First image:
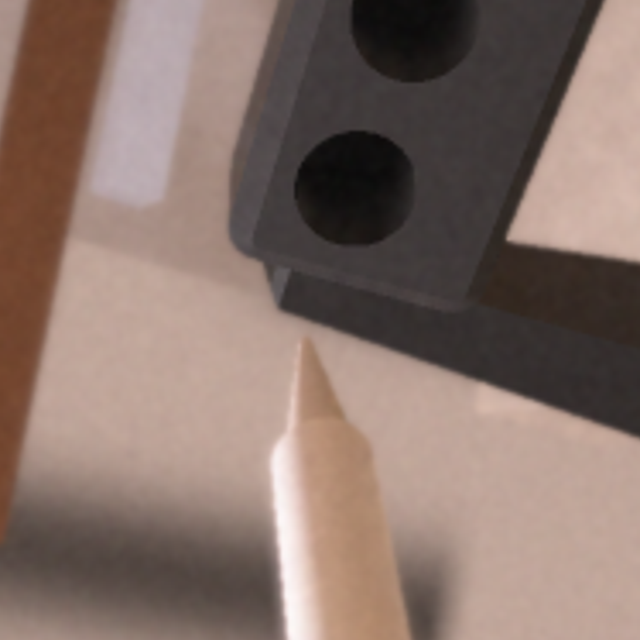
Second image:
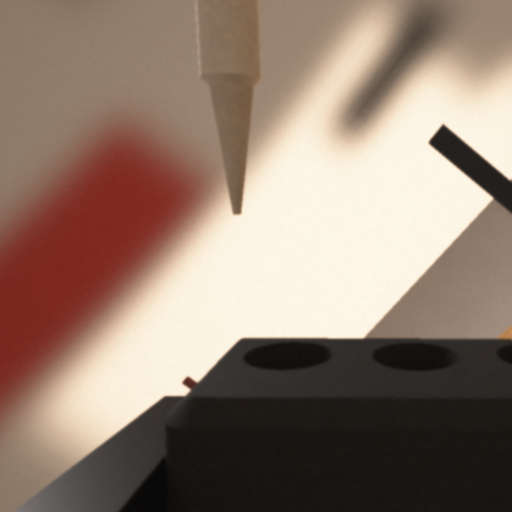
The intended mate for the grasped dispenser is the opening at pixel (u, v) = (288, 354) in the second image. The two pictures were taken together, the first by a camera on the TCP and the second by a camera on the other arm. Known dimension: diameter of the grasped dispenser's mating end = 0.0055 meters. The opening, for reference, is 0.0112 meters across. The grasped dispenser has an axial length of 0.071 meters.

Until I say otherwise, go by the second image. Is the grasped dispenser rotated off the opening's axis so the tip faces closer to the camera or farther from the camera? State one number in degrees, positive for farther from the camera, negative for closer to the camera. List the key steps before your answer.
Tip at [237, 214]
20 mm back along its center line: [229, 53]
If it were straight, that would be at [234, 55]
The difference has a component of 2.0 px closer to the camera
At about 2.12 px/mm, that's 2.0 / 2.12 = 0.9 mm
Its rear end leans asin(0.9 / 20) = 3° that way, so its tip points farther from the camera
So: 3
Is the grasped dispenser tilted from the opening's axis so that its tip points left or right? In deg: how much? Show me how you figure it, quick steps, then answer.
Tip at [237, 214]
20 mm back along its center line: [229, 53]
If it were straight, that would be at [234, 55]
The difference has a component of 4.2 px left
At about 8.39 px/mm, that's 4.2 / 8.39 = 0.5 mm
Its rear end leans asin(0.5 / 20) = 1° that way, so its tip points right
So: Right, 1 deg
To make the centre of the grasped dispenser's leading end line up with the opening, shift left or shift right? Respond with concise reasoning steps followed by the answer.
Tip at [237, 214], opening at [288, 354]
Gap along the axis ≈ 17.7 mm
Pushed straight in, it lands at [239, 347]
Its miss has a component of 49.3 px left
Scale that way ≈ 7.89 px/mm
Offset = 49.3 / 7.89 = 6.2 mm
So: Right
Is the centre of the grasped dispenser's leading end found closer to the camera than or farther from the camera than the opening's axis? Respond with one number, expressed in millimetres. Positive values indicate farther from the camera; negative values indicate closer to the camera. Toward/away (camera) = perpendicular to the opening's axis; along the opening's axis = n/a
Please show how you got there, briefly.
The second image: tip at [237, 214], opening at [288, 354]
The first image: tip at [305, 341], opening at [355, 190]
Let g be the gap along the axis, d the offset away from the second image's camera, and s the offset to the right in the second image
s ≈ -6.3 mm
In the second image it looks 18.2 mm out along the axis: 0.95 g + 0.31 d + 0.02 s = 18.2
In the first image it looks -6.0 mm across the axis (right is positive): -0.97 d + 0.24 s = -6.0
Solving: g = 17.8 mm, d = 4.6 mm
So: 4.6
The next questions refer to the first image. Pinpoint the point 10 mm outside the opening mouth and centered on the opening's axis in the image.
[362, 236]
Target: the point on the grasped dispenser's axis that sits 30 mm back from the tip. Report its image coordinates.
[340, 576]
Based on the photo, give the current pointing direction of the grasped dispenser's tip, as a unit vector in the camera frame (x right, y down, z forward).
[-0.09, -0.55, 0.83]
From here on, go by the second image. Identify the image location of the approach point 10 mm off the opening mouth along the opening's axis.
[288, 277]
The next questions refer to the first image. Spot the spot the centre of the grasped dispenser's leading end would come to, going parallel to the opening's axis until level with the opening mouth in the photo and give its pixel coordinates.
[300, 249]
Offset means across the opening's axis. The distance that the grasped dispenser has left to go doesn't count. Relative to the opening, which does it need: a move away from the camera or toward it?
toward
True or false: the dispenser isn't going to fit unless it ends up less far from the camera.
True
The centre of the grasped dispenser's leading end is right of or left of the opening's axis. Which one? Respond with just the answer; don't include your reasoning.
Left
